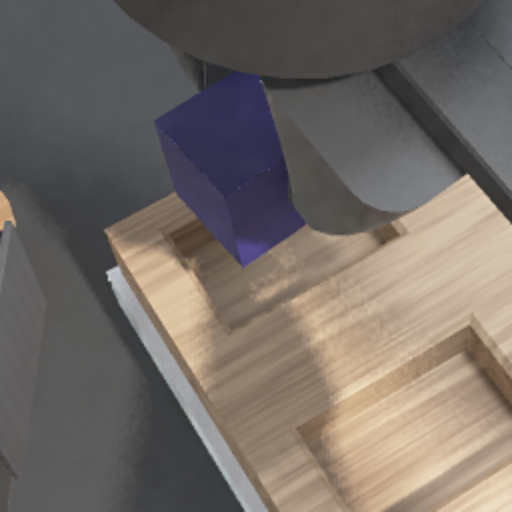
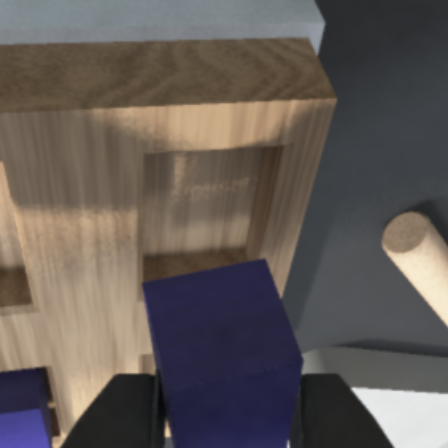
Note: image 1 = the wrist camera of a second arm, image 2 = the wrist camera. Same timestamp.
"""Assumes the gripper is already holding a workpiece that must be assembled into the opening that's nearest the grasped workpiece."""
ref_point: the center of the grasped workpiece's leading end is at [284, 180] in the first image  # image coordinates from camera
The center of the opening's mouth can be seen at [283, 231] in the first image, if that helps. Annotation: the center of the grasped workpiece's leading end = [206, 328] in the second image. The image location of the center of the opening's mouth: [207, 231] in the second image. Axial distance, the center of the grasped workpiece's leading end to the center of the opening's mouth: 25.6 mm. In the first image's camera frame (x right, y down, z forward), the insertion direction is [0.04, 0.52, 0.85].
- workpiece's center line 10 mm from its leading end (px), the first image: [278, 147]
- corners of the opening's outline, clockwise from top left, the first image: [167, 230], [331, 143], [400, 231], [230, 327]
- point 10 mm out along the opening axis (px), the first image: [278, 204]
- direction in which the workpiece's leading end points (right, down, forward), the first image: [0.06, 0.55, 0.83]
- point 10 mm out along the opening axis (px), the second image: [217, 266]
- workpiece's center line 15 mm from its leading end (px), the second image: [225, 393]
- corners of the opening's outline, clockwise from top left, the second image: [144, 158], [285, 150], [255, 286], [143, 297]
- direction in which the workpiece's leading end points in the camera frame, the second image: [-0.25, -0.84, 0.49]
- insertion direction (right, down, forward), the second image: [-0.22, -0.84, 0.50]
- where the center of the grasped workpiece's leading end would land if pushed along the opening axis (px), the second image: [182, 233]
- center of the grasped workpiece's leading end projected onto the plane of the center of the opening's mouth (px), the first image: [296, 250]
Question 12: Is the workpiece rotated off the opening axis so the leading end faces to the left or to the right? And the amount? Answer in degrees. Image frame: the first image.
right, 1°
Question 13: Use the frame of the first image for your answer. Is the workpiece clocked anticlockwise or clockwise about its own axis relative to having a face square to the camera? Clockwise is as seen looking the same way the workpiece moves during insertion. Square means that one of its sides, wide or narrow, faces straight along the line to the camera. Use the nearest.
anticlockwise
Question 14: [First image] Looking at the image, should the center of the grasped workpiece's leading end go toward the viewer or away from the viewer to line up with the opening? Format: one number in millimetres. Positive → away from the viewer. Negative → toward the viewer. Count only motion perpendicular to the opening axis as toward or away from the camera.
5
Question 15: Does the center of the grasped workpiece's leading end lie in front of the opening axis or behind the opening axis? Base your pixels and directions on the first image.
in front
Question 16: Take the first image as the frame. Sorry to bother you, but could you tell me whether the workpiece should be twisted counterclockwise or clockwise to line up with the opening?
Clockwise
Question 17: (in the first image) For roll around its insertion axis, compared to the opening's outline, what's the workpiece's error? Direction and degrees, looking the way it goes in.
Counterclockwise 6°
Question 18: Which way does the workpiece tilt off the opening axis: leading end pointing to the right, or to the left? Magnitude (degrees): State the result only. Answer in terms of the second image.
left, 2°
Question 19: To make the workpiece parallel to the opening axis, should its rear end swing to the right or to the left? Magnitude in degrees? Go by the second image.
left, 2°
